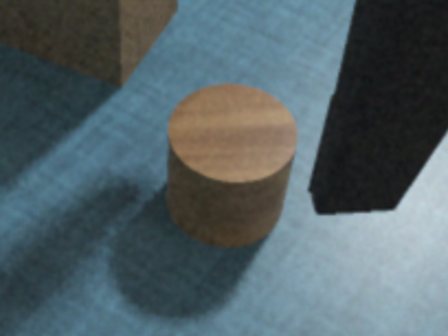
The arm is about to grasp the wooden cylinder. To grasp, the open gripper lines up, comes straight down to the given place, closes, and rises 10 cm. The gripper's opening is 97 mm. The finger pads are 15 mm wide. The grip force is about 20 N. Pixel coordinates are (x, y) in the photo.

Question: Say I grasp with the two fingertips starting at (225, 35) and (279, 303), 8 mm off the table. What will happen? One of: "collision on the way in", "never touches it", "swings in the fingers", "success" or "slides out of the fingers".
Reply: success
